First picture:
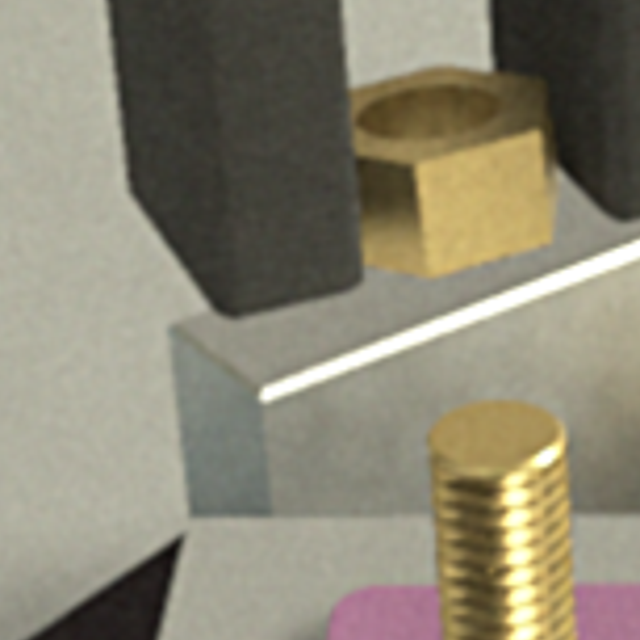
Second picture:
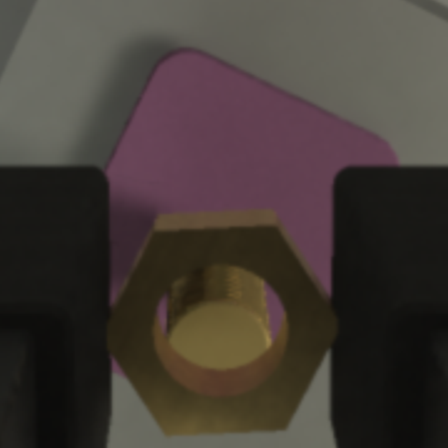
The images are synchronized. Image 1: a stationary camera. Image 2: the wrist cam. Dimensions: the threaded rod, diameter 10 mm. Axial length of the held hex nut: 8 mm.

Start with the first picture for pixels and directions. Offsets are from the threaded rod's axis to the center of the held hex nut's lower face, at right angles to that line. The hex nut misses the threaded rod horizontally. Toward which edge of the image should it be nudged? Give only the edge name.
right
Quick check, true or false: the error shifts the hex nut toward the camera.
False
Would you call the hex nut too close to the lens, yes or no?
No
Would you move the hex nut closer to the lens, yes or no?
Yes
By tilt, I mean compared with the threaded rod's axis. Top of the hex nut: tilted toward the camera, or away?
Away
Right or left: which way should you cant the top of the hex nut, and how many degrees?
Right, 3 degrees
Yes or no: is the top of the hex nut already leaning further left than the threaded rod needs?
yes
